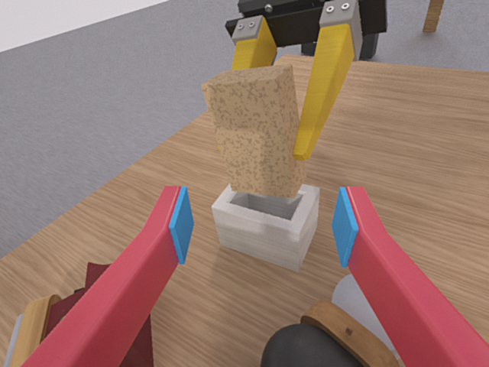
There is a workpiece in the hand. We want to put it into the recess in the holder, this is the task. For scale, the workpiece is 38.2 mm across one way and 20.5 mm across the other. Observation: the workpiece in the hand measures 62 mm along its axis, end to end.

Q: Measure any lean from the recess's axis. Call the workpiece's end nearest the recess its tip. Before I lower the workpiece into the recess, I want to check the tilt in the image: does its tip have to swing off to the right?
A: No
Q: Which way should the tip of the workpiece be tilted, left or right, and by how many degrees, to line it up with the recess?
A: Left, 7 degrees
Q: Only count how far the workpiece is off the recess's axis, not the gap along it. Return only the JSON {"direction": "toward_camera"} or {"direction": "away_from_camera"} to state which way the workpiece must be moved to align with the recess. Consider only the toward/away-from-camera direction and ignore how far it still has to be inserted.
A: {"direction": "away_from_camera"}
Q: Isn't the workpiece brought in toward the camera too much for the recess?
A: Yes
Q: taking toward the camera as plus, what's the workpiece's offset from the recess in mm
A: +11 mm
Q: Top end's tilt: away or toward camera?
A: away
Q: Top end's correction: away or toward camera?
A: toward
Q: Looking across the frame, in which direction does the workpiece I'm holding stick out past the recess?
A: To the right.
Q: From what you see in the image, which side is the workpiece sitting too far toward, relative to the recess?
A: The right
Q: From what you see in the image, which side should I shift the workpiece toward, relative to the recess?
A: The left
